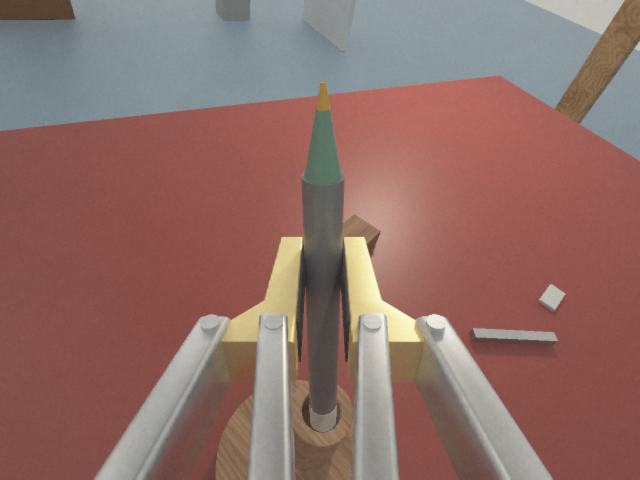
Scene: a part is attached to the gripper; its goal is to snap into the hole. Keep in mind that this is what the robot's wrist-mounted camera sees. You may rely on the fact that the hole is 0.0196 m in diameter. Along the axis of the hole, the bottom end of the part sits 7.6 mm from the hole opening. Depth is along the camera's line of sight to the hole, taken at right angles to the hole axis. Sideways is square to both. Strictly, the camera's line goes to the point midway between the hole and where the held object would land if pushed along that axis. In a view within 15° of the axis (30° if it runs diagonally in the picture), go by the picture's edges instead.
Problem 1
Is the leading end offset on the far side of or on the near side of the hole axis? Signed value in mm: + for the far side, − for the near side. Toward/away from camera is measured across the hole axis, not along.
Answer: -6.4
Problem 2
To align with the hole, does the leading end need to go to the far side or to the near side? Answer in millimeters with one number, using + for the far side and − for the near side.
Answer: 6.4
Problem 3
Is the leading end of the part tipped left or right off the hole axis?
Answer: Right
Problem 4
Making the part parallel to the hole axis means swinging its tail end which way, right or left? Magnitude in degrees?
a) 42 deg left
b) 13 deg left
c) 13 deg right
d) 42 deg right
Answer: c
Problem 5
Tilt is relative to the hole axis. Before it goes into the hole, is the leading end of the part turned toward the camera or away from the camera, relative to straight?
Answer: toward
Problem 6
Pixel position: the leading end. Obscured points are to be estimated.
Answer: [323, 420]
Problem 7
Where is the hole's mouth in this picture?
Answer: [321, 410]
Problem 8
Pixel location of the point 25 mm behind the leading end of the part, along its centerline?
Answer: [323, 388]
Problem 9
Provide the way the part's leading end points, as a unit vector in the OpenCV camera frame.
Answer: [0.00, 0.82, 0.57]
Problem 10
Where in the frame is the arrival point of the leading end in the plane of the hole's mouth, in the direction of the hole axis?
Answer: [320, 425]
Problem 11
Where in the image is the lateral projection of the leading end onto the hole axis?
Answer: [323, 405]
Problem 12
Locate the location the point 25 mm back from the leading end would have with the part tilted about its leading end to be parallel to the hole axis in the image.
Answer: [332, 400]
